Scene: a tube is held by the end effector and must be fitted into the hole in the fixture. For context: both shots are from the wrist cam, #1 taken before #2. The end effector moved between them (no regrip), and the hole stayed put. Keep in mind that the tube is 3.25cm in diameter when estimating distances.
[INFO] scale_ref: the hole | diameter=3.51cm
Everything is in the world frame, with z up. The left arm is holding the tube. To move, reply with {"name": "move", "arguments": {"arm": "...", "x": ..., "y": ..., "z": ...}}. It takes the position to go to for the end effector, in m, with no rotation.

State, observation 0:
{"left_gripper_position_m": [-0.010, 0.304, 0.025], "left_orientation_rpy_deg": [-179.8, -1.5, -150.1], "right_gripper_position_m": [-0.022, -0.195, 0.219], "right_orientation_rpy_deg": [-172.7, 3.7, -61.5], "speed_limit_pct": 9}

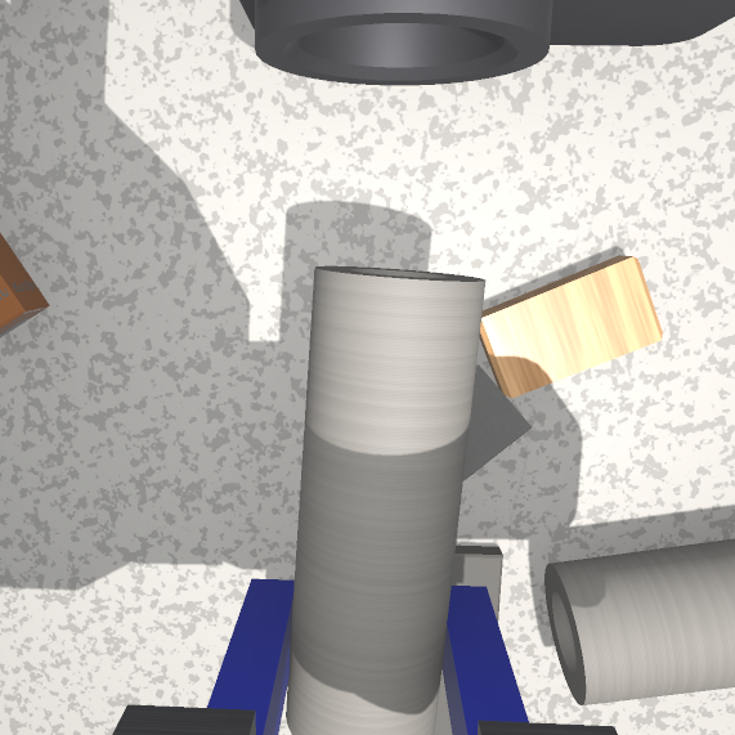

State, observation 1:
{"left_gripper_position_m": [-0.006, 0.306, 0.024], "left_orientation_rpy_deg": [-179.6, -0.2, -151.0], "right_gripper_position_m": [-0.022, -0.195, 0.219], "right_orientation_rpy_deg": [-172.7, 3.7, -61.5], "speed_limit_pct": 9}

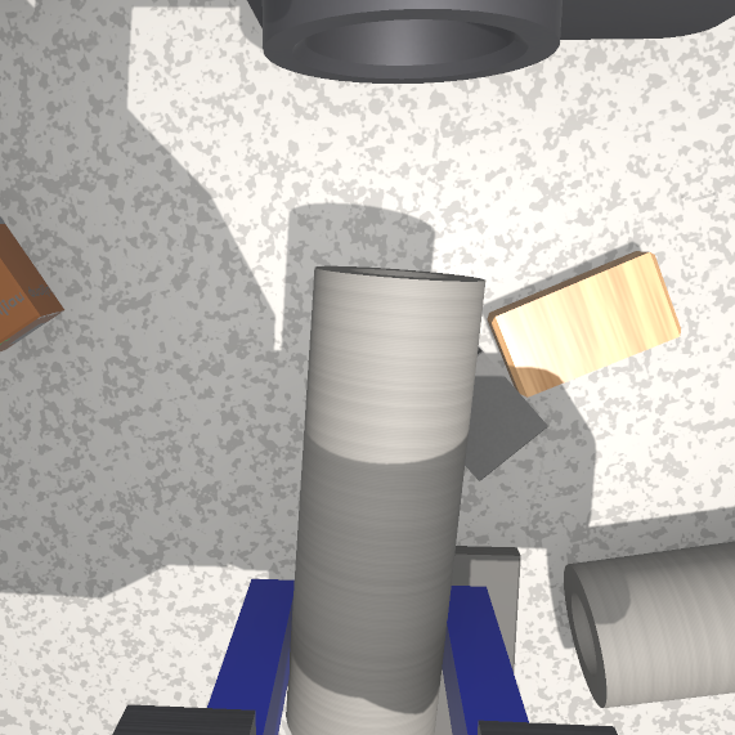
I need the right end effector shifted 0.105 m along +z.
{"name": "move", "arguments": {"arm": "right", "x": -0.022, "y": -0.195, "z": 0.324}}

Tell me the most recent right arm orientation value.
[-172.7, 3.7, -61.5]
